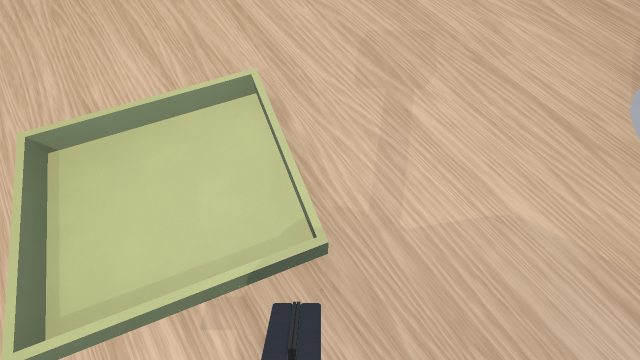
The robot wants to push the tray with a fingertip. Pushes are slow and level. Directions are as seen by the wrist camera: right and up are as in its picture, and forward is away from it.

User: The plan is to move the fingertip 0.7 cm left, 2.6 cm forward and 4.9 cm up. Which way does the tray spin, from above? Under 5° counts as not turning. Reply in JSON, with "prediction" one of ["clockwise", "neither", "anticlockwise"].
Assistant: {"prediction": "anticlockwise"}
